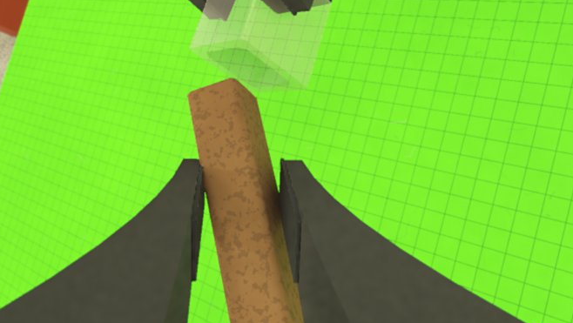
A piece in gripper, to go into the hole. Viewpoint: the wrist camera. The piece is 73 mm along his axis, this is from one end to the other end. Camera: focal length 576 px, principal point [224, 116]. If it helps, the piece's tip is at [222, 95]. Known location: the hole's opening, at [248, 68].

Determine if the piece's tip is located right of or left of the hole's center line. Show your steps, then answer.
Tip at [222, 95], hole at [248, 68]
Gap along the axis ≈ 6.9 mm
Pushed straight in, it lands at [231, 70]
Its miss has a component of 15.9 px left
Scale that way ≈ 4.06 px/mm
Offset = 15.9 / 4.06 = 3.9 mm
=> Left
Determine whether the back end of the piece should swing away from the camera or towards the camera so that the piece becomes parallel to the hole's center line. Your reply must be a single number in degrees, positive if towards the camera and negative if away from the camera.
-6
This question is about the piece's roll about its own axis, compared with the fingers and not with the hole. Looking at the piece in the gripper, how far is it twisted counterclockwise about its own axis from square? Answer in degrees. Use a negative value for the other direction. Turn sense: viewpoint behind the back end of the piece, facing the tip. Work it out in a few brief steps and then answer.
Across its tip, its midline runs from [201, 102] to [245, 87]
Square in the fingers, that would run from [199, 99] to [246, 91]
So it's rolled about 21° counterclockwise
=> 21
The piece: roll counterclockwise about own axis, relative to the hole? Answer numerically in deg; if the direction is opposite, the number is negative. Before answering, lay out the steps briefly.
Across its tip, its midline runs from [201, 102] to [245, 87]
Matched to the hole, that would run from [206, 104] to [240, 85]
So it's rolled about 23° clockwise
=> -23
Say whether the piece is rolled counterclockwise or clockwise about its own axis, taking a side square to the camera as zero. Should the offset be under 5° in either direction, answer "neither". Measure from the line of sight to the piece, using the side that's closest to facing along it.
Counterclockwise
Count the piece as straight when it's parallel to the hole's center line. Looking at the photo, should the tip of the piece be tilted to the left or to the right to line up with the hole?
To the right.
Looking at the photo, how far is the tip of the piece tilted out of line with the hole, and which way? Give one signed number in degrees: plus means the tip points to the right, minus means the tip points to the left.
-28°
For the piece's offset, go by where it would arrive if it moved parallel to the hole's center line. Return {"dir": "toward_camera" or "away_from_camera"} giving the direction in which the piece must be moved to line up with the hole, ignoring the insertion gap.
{"dir": "toward_camera"}
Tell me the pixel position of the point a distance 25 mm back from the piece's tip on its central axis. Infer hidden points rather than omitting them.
[243, 193]
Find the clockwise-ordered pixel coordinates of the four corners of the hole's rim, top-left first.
[202, 52], [243, 46], [293, 84], [253, 88]
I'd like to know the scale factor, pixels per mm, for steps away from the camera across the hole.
1.6
